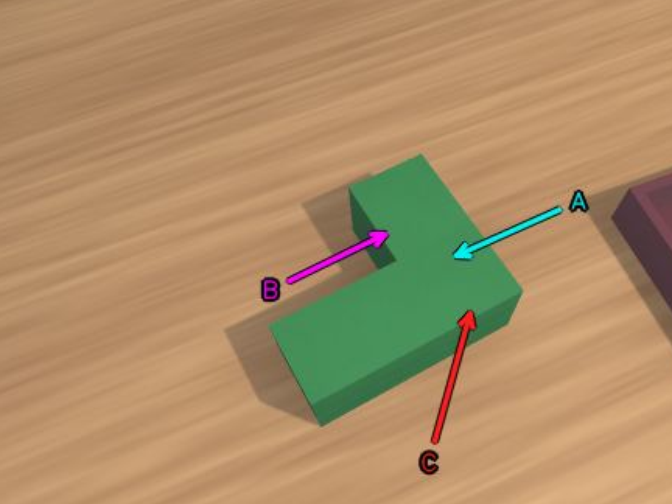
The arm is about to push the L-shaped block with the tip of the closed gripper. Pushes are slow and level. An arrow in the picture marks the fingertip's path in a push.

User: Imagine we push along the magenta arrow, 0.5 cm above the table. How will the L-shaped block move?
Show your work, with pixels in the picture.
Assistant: The push goes from (289, 281) to (385, 234).
In the picture, it goes mostly right.
The center of mass is at (400, 293). Projected to the push's height, it's at (400, 304).
The push's line passes above the center of mass.
Pushing right, above the center of mass, turns it clockwise.
Answer: It slides, and turns clockwise by about 30° (seen from above).
